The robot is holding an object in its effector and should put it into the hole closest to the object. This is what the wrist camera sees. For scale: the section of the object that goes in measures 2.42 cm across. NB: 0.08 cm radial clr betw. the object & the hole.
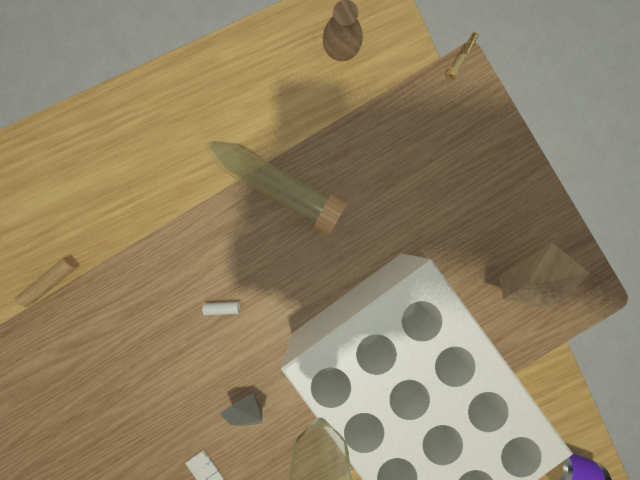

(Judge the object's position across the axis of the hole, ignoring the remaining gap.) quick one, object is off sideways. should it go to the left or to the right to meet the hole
to the right
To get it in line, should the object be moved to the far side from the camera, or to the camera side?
To the far side from the camera, 4 mm.
